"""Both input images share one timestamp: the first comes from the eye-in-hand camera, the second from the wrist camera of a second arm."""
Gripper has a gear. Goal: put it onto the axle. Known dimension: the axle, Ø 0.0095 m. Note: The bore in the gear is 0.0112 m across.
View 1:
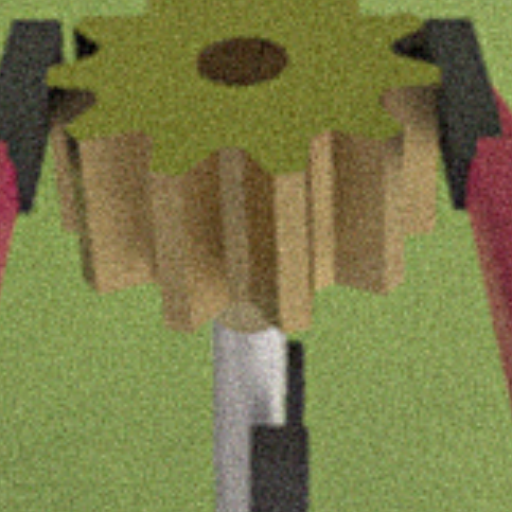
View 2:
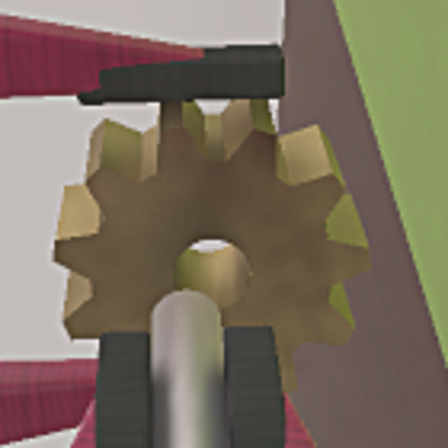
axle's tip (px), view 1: (249, 307)
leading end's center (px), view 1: (250, 206)
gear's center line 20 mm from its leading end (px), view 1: (242, 69)
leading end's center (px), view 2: (211, 275)
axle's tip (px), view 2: (186, 320)
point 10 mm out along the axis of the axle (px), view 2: (184, 286)
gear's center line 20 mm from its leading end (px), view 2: (207, 221)
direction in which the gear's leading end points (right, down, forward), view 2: [0.04, 0.41, -0.91]
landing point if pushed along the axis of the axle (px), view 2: (215, 318)
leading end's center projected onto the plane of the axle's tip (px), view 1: (250, 286)

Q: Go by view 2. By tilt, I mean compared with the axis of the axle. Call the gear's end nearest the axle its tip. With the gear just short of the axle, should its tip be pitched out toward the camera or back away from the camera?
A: Back away from the camera

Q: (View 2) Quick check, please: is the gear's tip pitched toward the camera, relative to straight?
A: Yes

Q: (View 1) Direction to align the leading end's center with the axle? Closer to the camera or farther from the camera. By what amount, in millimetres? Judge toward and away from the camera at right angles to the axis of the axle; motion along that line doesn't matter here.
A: closer, 4.0 mm

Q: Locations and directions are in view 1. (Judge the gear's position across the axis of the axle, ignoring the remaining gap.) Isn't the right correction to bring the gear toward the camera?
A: Yes

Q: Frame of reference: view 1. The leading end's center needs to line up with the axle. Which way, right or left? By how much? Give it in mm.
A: left, 0.1 mm

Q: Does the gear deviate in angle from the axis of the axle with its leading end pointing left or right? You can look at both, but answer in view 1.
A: right

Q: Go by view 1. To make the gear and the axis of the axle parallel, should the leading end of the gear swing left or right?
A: left
